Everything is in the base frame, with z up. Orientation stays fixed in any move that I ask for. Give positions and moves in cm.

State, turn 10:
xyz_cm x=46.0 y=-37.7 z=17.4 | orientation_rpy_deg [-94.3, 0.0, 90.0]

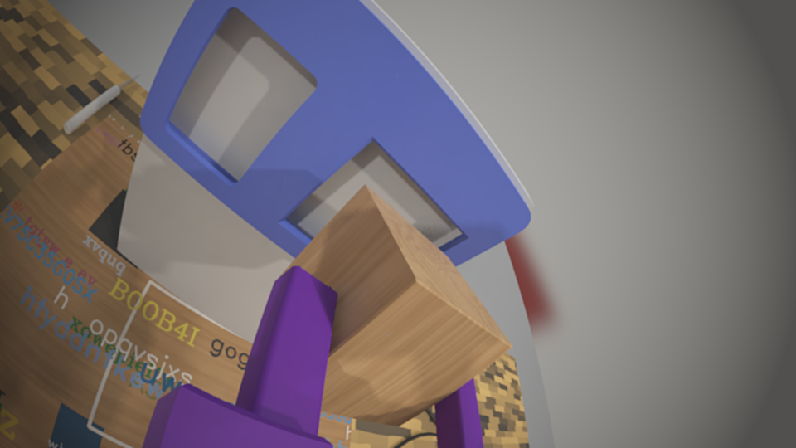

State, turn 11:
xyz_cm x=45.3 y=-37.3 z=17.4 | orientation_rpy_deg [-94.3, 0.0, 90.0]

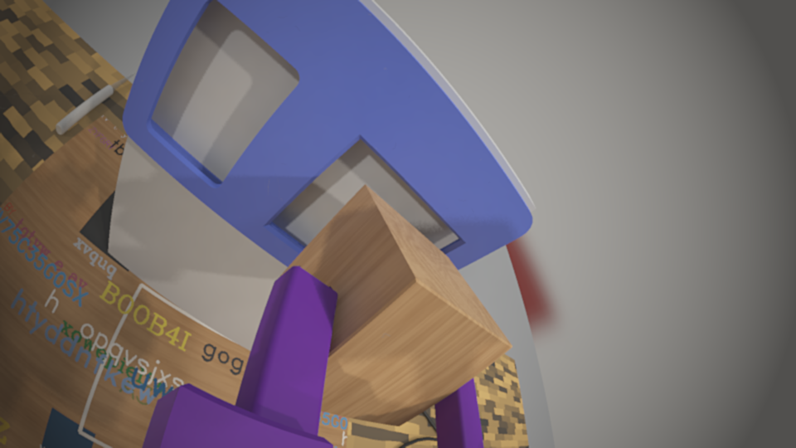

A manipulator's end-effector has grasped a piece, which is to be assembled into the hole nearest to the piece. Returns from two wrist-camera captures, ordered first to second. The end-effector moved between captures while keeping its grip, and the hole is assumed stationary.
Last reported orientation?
[-94.3, 0.0, 90.0]
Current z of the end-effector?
17.4 cm
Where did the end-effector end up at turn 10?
x=46.0 y=-37.7 z=17.4
